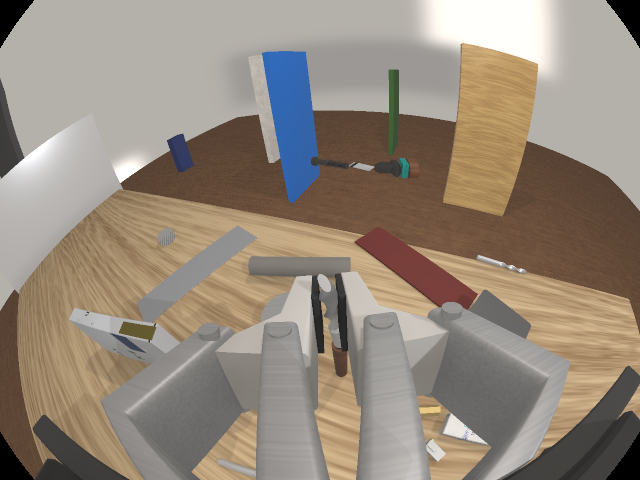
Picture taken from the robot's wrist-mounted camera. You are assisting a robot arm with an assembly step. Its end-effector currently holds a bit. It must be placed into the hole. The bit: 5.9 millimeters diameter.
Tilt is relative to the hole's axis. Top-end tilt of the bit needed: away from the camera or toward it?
The top end needs tilting 10° away from the camera.
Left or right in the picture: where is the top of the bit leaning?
Left
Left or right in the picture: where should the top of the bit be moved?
Right
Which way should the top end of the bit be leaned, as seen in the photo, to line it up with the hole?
Right
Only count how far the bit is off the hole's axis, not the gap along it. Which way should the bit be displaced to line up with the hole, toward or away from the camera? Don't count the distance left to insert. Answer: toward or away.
away
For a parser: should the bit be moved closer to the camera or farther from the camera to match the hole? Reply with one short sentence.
It should be moved farther from the camera.
